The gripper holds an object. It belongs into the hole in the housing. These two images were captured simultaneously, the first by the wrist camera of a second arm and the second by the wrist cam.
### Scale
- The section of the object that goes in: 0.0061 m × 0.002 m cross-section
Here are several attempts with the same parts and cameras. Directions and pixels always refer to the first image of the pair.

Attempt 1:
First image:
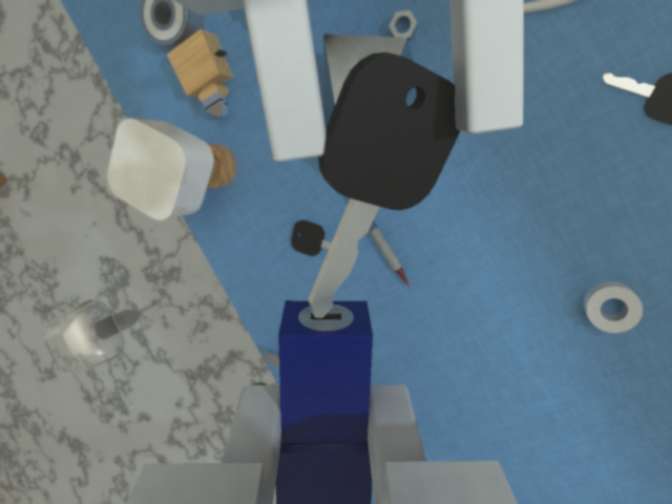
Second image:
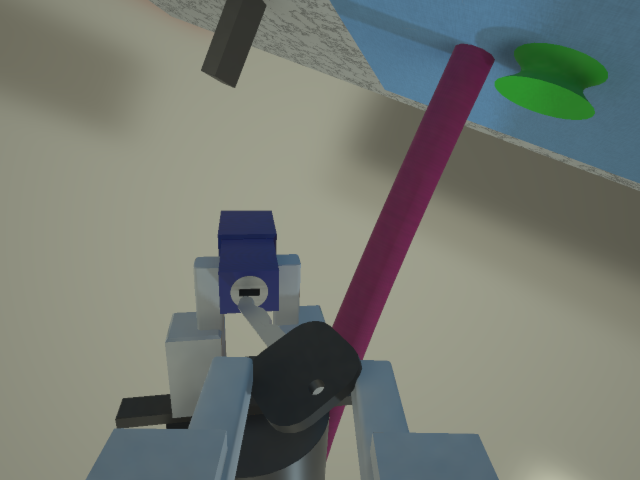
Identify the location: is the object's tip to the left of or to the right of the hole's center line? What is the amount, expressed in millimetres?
Left, 2 mm
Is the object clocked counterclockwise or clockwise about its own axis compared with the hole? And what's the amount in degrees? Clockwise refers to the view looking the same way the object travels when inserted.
Counterclockwise, 25°
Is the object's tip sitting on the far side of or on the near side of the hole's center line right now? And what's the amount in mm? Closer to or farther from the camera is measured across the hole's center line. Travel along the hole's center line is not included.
Near side, 2 mm
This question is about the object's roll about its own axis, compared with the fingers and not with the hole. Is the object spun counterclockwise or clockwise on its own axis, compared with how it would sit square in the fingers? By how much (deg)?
Counterclockwise, 25°

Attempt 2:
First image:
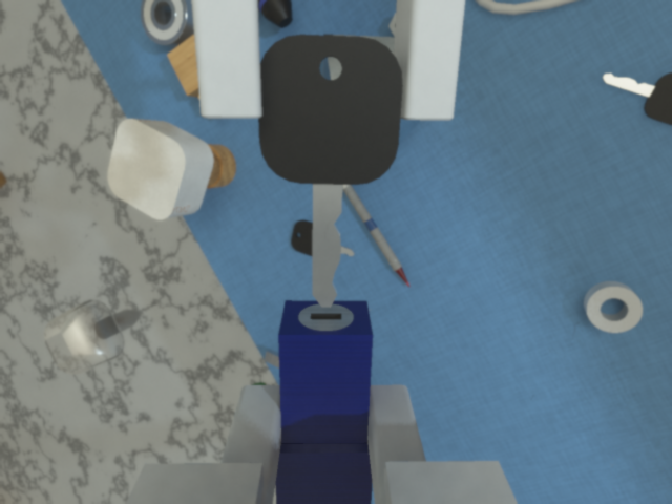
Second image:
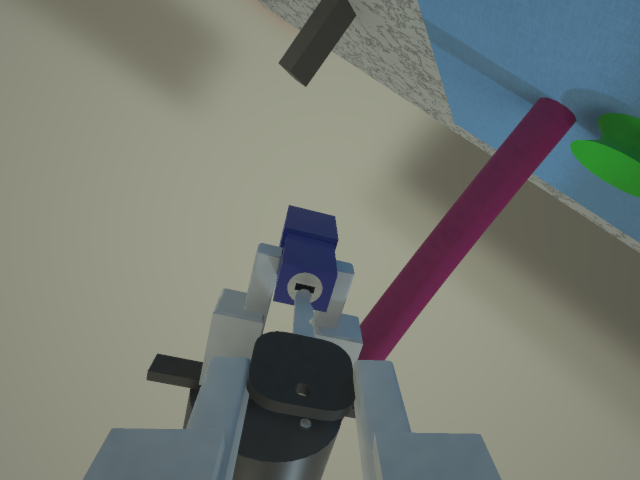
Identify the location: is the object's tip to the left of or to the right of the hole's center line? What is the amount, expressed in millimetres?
0 mm
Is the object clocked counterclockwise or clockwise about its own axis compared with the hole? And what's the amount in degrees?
0°
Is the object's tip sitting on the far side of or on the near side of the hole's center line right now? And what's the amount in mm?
0 mm
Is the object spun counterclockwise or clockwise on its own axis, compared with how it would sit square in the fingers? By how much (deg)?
Clockwise, 12°

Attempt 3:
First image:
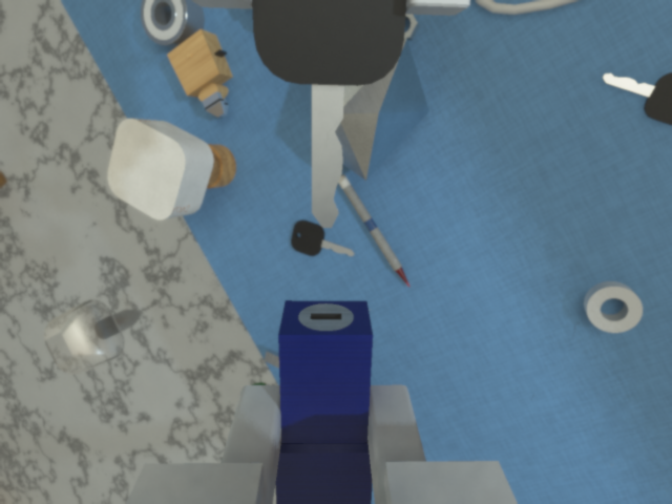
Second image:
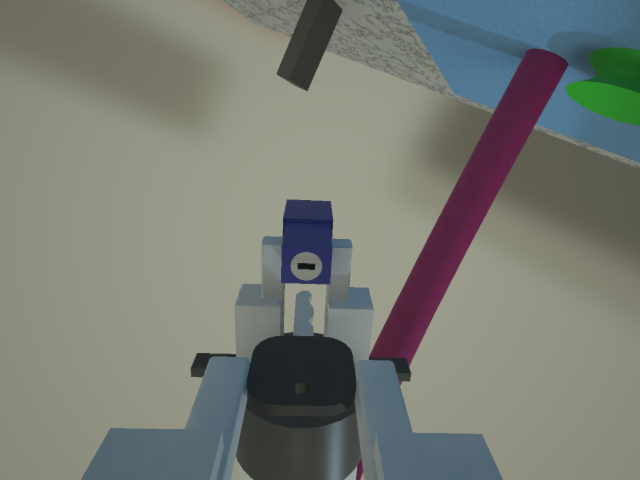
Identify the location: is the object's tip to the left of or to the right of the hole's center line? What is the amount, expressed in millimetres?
0 mm
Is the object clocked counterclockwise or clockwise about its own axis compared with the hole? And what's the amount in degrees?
0°
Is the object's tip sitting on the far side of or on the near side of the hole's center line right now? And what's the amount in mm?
0 mm
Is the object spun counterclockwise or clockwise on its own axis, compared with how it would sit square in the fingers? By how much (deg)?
0°

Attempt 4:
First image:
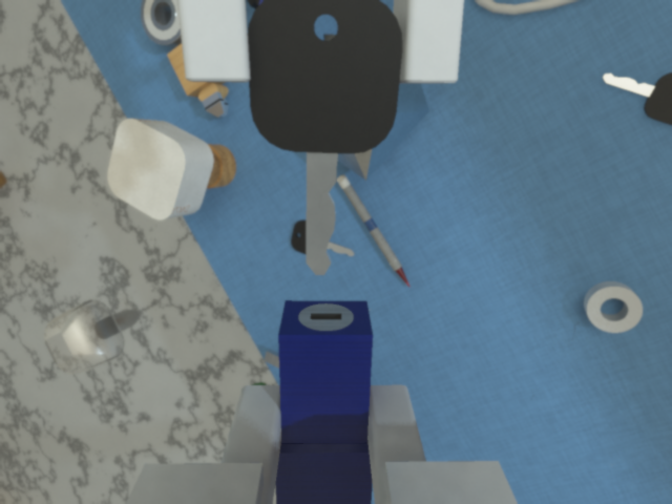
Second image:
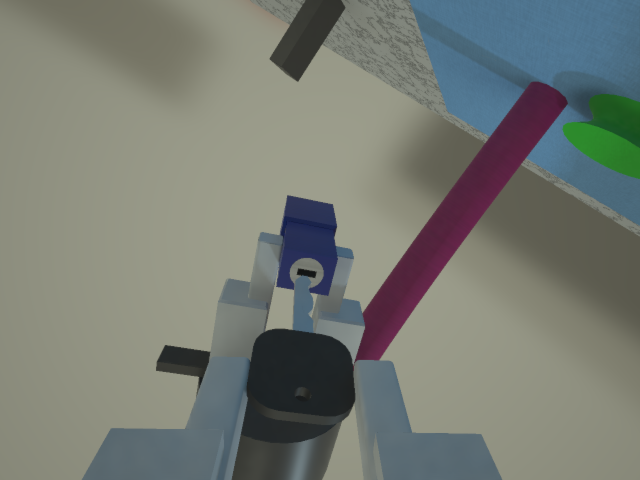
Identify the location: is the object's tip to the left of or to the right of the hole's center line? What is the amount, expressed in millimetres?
Left, 1 mm
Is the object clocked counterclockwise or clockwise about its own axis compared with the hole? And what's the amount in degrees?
0°
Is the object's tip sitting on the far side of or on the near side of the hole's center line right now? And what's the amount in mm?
Far side, 3 mm
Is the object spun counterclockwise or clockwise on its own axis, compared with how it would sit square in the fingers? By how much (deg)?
Clockwise, 10°
